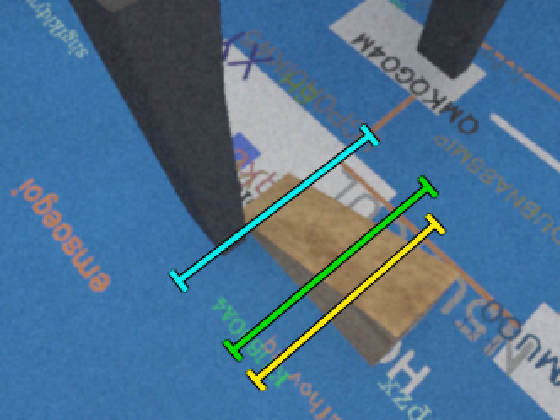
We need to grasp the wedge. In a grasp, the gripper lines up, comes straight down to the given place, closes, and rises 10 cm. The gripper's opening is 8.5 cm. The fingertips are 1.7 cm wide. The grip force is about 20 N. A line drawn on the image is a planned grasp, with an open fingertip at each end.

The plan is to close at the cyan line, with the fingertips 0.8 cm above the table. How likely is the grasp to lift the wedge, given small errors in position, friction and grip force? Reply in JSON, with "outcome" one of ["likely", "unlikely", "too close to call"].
{"outcome": "likely"}
